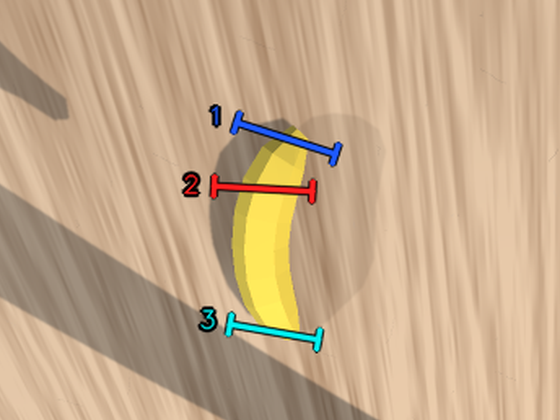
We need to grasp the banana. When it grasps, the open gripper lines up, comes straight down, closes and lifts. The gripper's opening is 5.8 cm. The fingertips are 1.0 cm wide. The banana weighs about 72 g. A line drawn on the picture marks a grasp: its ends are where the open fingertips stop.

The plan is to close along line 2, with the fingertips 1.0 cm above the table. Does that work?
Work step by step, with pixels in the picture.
Open fingertips: (214, 186) and (312, 191)
Way in: clear.
The fingers overlap it by 1.9 cm from their tips.
Width at the pads: 3.4 cm
Once gripped, the pads press on it about 10° from head-on.
Weight: about 72 g
Center of mass: (268, 244), 3.3 cm horizontally from the middle of where it's gripped
The pads can hold that.
Answer: Yes.
